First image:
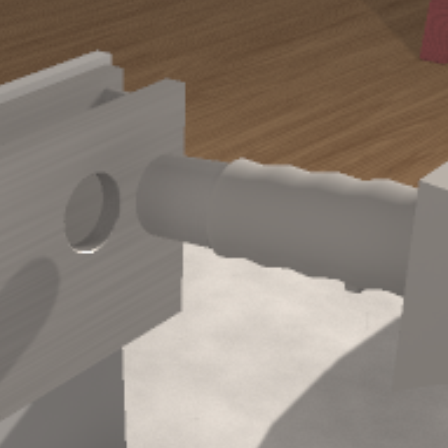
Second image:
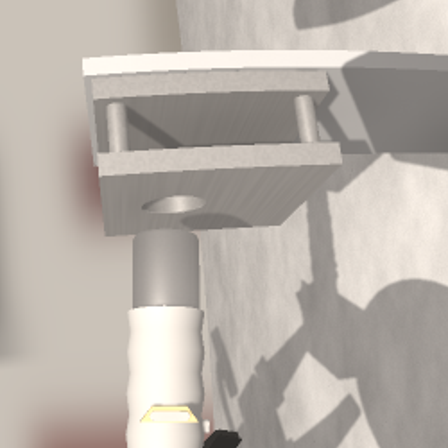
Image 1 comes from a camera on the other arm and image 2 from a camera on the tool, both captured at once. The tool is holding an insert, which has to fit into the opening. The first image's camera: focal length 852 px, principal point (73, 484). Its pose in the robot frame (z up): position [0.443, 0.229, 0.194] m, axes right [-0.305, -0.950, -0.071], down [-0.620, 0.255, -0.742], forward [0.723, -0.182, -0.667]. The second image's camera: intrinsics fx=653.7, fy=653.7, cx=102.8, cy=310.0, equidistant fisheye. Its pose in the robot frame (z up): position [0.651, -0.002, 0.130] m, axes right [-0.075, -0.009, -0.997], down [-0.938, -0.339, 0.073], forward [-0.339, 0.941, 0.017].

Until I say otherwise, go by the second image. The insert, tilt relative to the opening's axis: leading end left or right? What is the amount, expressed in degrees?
5° right

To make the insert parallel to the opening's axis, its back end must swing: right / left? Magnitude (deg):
5° right

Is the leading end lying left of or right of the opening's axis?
left

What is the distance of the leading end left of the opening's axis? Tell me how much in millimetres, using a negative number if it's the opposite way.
2.9

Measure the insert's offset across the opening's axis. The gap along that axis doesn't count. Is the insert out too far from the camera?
No

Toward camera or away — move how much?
10.1 mm away from the camera.

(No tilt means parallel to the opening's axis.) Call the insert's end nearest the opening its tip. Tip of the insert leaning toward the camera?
No

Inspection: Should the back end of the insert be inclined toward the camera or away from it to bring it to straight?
The back end should be inclined 4° away from the camera.
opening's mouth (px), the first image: (93, 213)
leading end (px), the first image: (159, 195)
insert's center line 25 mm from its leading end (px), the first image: (257, 213)
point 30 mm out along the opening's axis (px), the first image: (197, 253)
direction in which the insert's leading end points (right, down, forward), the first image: [-0.72, -0.35, 0.60]
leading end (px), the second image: (165, 237)
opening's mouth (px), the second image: (173, 205)
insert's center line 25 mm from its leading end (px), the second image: (165, 334)
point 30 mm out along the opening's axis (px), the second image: (183, 313)
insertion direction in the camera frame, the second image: [-0.07, -0.99, 0.11]
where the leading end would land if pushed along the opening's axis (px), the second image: (162, 196)
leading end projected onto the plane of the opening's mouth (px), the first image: (122, 182)
